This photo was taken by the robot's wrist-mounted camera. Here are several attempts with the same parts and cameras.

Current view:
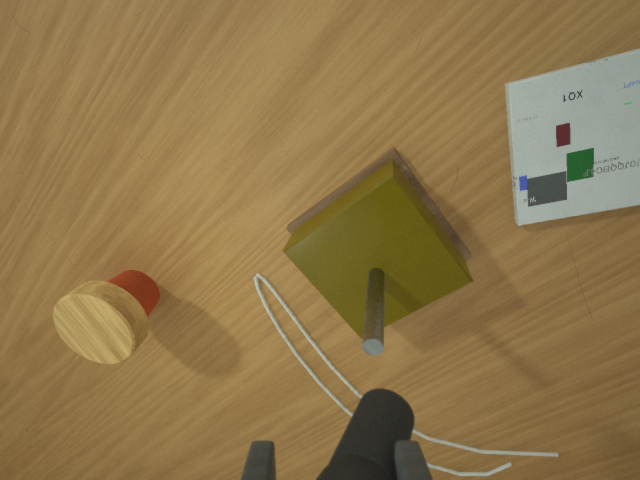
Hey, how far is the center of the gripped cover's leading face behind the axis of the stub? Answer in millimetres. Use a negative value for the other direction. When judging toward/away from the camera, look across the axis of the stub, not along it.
0
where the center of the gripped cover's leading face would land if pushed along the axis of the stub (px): (386, 347)

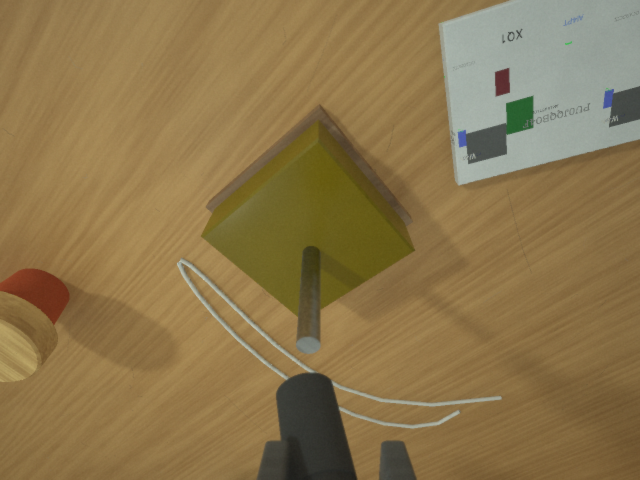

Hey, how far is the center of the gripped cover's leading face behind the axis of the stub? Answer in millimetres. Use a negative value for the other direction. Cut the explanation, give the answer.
2
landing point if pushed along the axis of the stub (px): (306, 349)

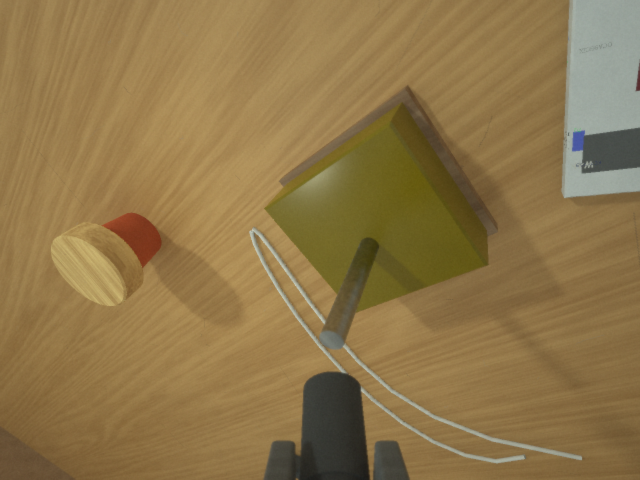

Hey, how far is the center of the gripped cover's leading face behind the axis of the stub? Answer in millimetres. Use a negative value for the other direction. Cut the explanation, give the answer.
7
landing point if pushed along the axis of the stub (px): (341, 361)

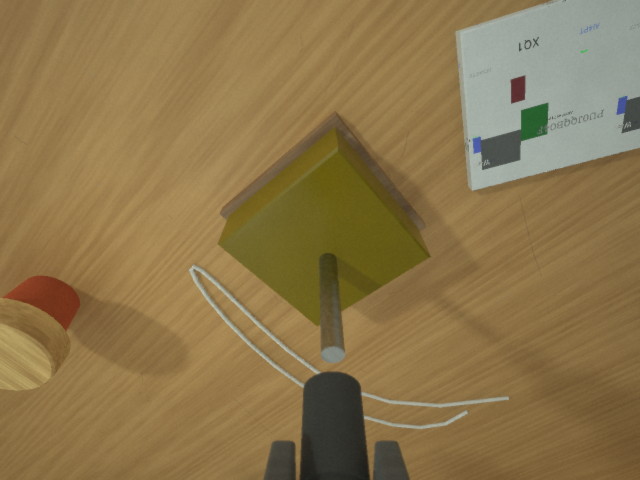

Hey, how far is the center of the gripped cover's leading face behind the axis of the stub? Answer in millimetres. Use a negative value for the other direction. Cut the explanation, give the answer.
-1
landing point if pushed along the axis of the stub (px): (330, 351)

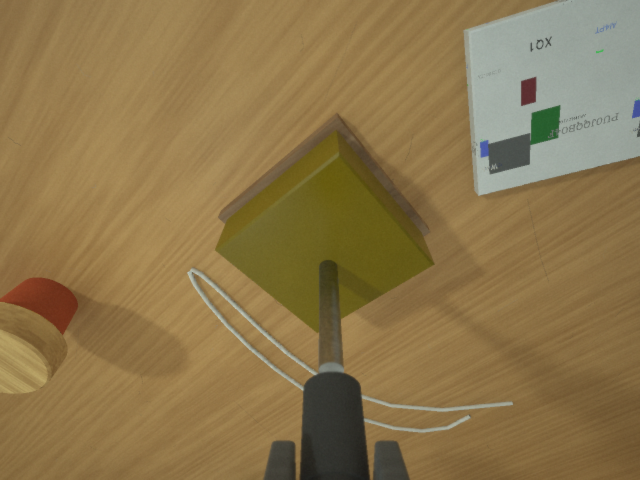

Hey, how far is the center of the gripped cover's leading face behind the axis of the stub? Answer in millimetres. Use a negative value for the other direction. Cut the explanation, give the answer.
-2
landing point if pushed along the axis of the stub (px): (331, 365)

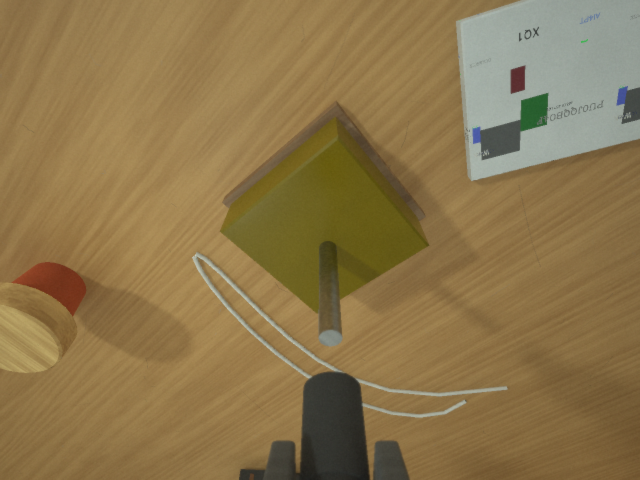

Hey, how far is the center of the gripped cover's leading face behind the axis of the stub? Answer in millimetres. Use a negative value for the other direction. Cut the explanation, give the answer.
0
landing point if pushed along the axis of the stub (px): (330, 338)

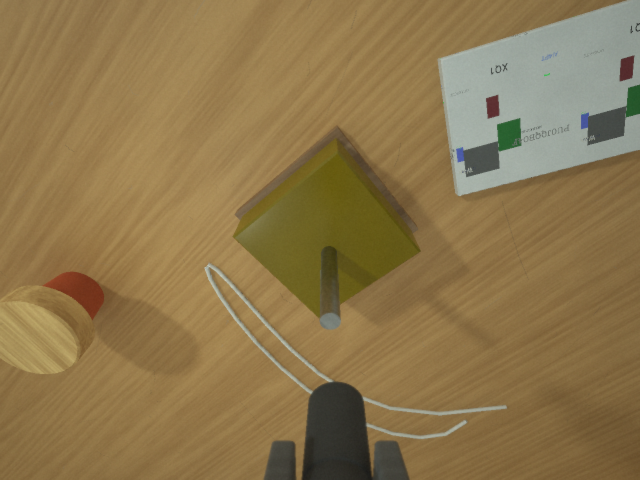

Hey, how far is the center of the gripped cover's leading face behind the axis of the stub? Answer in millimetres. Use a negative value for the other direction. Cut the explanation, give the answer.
4
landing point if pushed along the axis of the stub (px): (333, 330)

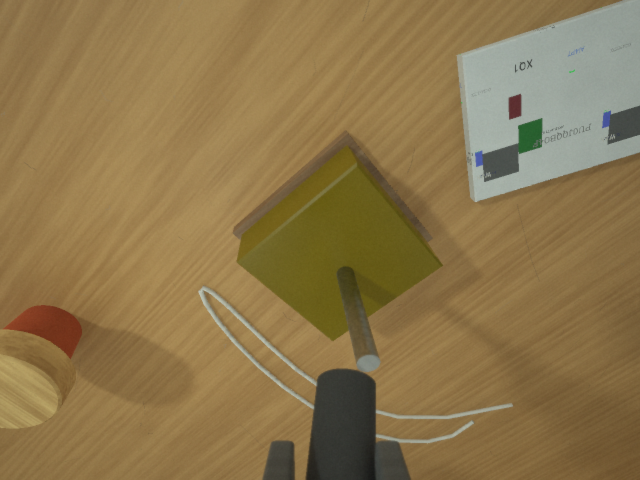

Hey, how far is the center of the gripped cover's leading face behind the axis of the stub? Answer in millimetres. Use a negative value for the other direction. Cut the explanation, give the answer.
-9
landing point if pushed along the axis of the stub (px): (339, 346)
